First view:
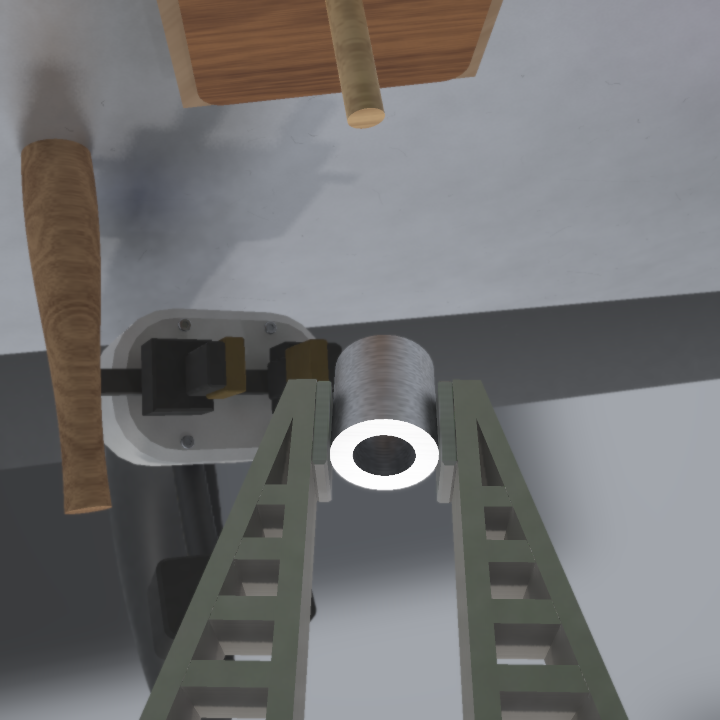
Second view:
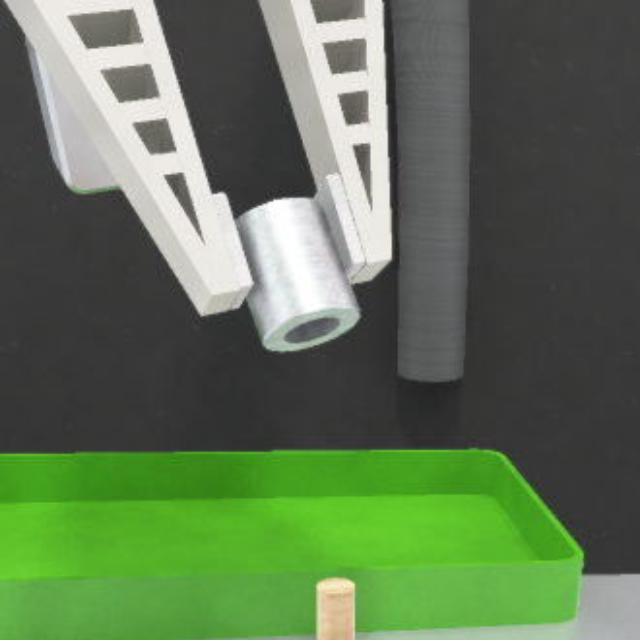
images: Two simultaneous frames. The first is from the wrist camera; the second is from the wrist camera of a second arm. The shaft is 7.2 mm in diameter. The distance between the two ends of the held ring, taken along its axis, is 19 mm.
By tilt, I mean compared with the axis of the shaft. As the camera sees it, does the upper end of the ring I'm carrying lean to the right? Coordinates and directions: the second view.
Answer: No

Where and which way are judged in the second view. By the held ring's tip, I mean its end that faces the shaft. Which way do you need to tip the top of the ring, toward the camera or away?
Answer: toward

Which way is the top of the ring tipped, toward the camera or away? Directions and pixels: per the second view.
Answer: away

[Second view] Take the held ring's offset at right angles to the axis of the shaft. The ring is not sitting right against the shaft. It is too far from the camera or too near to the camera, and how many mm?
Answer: Too near to the camera, by 3 mm.

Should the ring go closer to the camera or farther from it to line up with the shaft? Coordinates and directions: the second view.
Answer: Farther
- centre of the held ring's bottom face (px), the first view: [384, 370]
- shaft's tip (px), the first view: [366, 118]
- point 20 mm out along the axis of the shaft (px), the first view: [384, 216]
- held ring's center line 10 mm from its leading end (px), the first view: [384, 412]
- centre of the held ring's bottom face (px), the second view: [312, 330]
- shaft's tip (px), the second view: [336, 585]
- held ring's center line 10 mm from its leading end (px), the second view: [293, 275]
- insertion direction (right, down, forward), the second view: [-0.05, 0.93, 0.37]
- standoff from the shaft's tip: 4.8 cm
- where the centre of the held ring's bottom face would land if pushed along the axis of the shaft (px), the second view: [312, 592]
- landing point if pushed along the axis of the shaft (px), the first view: [340, 126]

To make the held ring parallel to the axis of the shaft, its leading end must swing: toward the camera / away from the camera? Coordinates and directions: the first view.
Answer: toward

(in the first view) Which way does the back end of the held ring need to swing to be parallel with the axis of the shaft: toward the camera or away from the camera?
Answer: away
